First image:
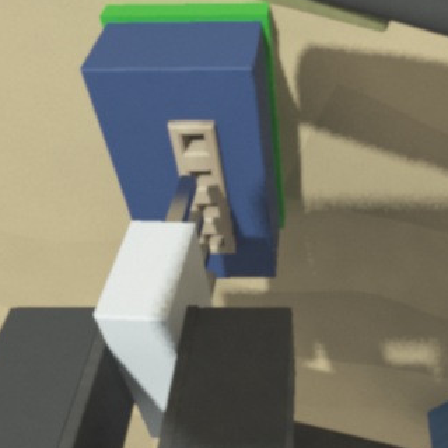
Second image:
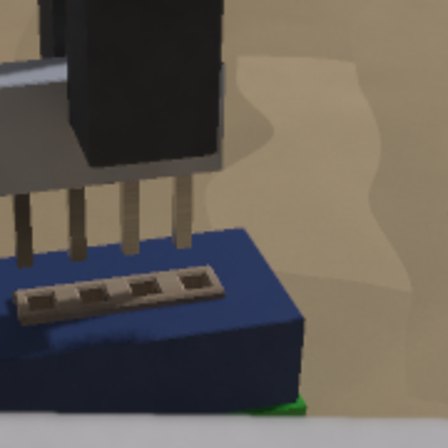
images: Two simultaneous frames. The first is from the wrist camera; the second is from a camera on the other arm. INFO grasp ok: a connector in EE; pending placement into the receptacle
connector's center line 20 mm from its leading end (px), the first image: (174, 326)
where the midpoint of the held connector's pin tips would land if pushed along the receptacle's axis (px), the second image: (104, 291)
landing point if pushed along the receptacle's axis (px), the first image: (206, 205)
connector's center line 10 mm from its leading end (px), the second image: (102, 194)
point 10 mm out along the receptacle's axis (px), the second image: (118, 234)
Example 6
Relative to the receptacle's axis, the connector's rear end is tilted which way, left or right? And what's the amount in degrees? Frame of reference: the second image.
1 degree left
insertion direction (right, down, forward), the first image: [0.00, -0.69, 0.72]
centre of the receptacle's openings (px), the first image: (204, 197)
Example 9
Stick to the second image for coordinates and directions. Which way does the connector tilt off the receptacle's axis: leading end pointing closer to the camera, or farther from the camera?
closer
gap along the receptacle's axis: 7 mm
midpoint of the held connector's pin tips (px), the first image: (200, 231)
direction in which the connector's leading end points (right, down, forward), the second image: [0.05, 0.90, 0.44]
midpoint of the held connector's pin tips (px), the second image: (103, 254)
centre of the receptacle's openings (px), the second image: (118, 290)
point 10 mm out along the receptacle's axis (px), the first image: (196, 236)
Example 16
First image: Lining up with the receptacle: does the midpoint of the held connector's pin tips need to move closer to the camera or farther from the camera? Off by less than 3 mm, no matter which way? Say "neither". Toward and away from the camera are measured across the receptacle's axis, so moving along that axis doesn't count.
neither
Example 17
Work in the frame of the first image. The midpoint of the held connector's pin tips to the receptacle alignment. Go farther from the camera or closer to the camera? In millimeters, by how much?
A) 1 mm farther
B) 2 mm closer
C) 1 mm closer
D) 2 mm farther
B
